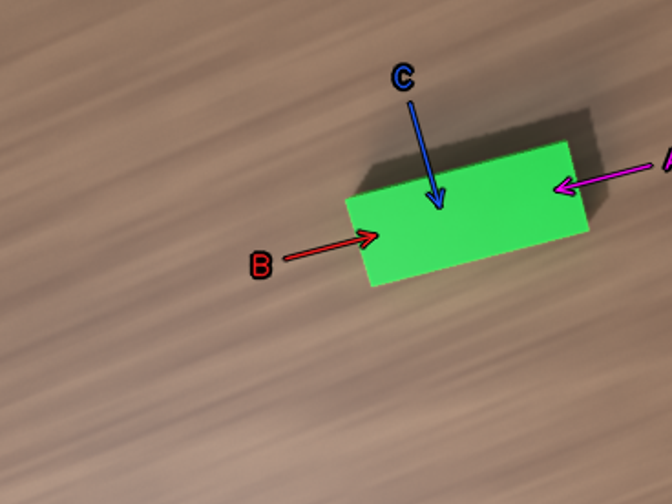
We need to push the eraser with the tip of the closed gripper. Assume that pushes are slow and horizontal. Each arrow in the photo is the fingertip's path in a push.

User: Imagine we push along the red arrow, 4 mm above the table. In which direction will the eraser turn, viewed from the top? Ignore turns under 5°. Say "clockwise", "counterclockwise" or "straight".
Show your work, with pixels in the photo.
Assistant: The push goes from (285, 258) to (374, 235).
In the photo, it goes mostly right.
The center of mass is at (469, 212).
The push's line passes through the center of mass.
Pushing right, through the center of mass, slides it with almost no turn.
Answer: straight
